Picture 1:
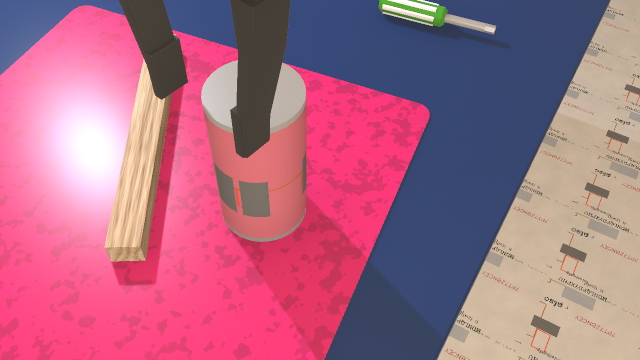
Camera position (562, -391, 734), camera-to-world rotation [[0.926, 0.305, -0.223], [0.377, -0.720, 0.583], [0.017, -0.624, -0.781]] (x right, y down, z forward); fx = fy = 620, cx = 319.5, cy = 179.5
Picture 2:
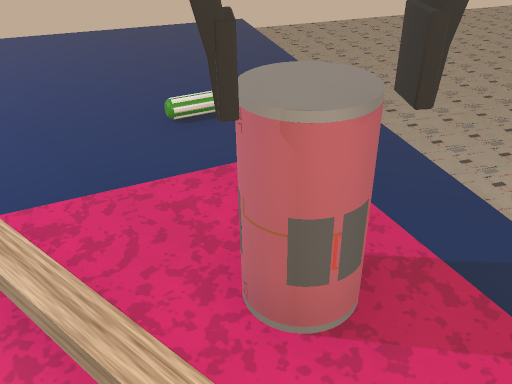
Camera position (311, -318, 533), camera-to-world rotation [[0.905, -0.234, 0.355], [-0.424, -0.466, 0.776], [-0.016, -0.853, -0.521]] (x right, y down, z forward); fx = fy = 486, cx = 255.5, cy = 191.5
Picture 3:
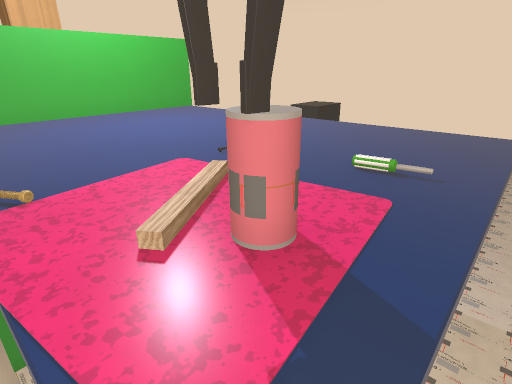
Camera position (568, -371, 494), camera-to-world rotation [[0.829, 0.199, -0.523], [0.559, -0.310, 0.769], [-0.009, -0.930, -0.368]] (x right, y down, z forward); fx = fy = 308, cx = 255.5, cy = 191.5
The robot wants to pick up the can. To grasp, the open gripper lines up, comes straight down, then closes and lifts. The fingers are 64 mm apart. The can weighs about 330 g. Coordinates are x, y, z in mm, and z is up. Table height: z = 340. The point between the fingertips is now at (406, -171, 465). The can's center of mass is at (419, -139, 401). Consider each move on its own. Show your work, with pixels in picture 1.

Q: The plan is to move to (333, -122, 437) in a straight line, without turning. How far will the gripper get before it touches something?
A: Path of the gripper's tip: (210, 115) to (157, 69)
Height above the table: 125 mm to 97 mm
After 10 mm, a finger hits the can at (254, 126).
Answer: About 10 mm

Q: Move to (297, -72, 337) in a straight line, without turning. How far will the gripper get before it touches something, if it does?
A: Path of the gripper's tip: (210, 115) to (172, 109)
Height above the table: 125 mm to -3 mm
After 7 mm, a finger hits the can at (258, 129).
Answer: About 7 mm
